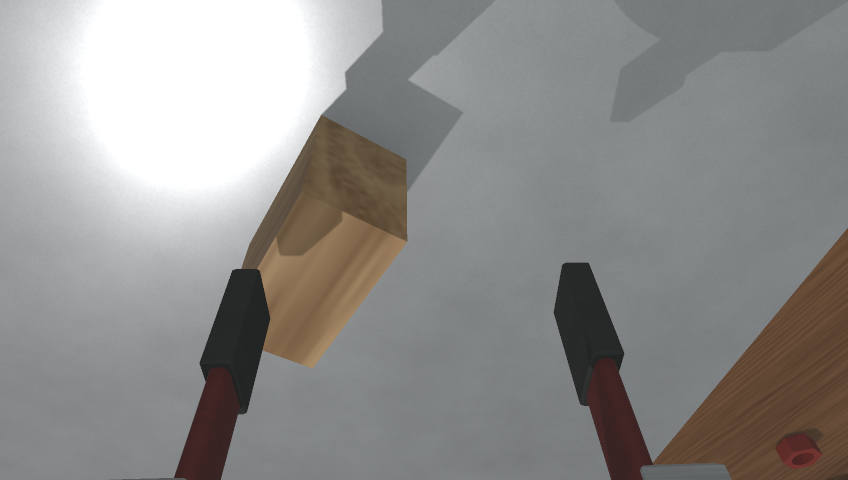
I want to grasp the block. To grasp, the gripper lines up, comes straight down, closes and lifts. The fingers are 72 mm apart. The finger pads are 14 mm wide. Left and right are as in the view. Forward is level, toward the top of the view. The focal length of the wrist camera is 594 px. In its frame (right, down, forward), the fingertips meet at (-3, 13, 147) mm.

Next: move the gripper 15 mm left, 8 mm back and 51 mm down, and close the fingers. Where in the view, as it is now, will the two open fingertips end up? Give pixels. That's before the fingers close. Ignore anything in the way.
(250, 205) and (473, 201)

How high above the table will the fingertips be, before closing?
11 mm

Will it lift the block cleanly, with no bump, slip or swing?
Yes

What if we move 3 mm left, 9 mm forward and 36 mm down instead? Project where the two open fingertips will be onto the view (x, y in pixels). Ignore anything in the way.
(273, 184) and (525, 179)

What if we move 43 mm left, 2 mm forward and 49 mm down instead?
(155, 186) and (389, 182)

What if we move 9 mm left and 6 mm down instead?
(235, 279) and (518, 273)
